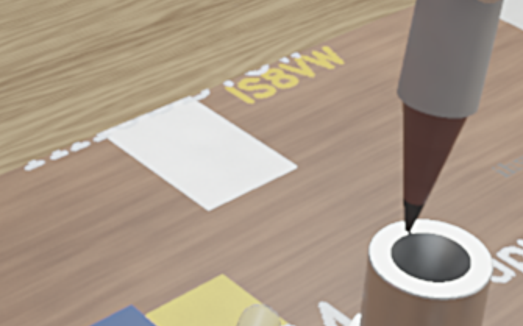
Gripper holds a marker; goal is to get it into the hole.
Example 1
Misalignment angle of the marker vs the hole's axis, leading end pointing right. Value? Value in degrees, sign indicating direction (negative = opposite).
-3
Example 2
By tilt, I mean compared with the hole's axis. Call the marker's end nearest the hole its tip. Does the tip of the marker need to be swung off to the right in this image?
Yes.
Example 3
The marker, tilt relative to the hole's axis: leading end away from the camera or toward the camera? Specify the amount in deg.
8° toward
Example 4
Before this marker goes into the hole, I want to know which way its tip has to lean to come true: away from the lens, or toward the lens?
Away from the lens
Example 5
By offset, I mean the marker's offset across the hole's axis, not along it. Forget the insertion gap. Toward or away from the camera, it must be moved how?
Away from the camera
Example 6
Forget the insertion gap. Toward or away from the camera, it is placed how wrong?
Too much toward the camera
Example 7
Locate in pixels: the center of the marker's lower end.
(407, 230)
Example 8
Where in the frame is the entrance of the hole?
(430, 256)
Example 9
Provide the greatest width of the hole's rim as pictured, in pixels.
84
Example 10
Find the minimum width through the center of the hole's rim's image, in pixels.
50
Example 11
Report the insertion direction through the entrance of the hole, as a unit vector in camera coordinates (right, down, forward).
[-0.07, 0.87, 0.49]
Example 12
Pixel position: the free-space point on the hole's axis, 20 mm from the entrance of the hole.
(443, 178)
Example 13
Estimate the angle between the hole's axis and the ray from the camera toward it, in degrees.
53
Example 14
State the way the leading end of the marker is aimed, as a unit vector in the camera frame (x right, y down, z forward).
[-0.15, 0.91, 0.38]
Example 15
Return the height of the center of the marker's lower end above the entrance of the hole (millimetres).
8.8
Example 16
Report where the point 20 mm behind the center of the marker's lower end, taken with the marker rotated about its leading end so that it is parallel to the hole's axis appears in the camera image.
(420, 149)
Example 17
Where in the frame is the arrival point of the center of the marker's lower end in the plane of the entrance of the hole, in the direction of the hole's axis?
(402, 265)
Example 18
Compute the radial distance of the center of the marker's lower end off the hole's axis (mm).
7.1
